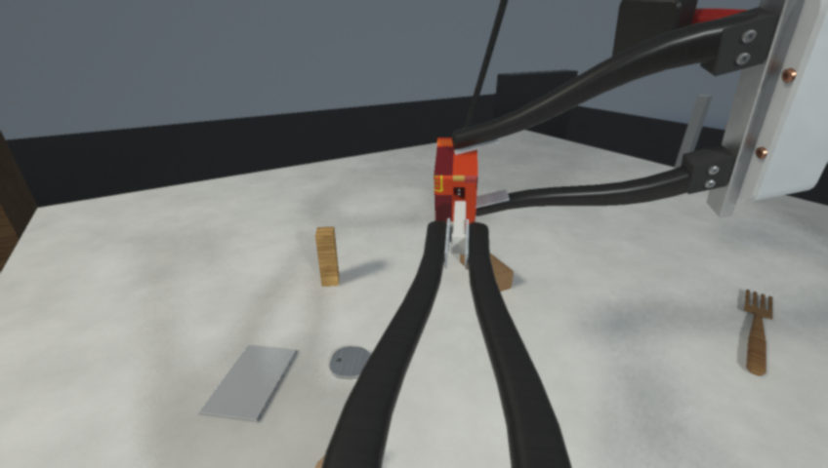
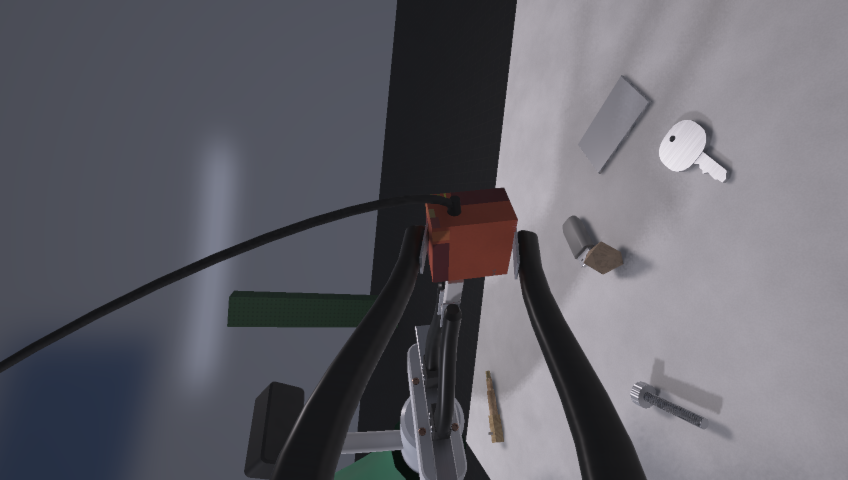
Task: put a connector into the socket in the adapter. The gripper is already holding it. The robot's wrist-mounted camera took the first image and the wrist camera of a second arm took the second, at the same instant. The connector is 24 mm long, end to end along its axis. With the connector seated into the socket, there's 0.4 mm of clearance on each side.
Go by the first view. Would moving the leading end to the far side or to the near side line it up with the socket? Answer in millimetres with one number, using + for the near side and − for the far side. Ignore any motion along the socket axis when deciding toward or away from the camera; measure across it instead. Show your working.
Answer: The first view: leading end at [460, 207], socket at [459, 194]
The second view: leading end at [455, 278], socket at [451, 267]
Let g be the gap along the axis, d the offset away from the first view's camera, and s the offset to the right in the first view
s ≈ 0.6 mm
In the first view it looks 5.5 mm out along the axis: 0.62 g + 0.79 d = 5.5
In the second view it looks 1.5 mm across the axis (right is positive): 0.98 d + 0.2 s = 1.5
Solving: g = 7.1 mm, d = 1.4 mm
=> 1.4
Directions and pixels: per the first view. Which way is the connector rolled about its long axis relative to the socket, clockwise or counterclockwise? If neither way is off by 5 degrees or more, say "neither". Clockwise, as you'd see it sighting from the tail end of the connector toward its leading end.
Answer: neither
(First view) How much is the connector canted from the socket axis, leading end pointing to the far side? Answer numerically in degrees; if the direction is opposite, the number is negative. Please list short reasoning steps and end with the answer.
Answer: If it were straight, the connector would be seen about 40° from end-on
It's seen about 36° from end-on
Its tail end leans 40 - 36 = 4° to the near side, so its leading end points to the far side
=> 4
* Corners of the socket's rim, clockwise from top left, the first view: [453, 187], [465, 187], [464, 201], [452, 201]
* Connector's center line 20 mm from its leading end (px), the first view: [458, 239]
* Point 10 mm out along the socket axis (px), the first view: [458, 209]
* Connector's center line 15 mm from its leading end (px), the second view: [452, 299]
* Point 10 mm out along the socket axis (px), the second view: [451, 282]
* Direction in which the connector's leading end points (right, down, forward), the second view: [0.04, -0.70, -0.72]
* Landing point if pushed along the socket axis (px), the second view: [455, 268]
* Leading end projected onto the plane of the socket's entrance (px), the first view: [460, 197]
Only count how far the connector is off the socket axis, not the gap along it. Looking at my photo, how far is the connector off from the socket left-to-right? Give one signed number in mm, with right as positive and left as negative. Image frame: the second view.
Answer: +1.5 mm
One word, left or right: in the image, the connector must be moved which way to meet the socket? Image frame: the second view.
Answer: left
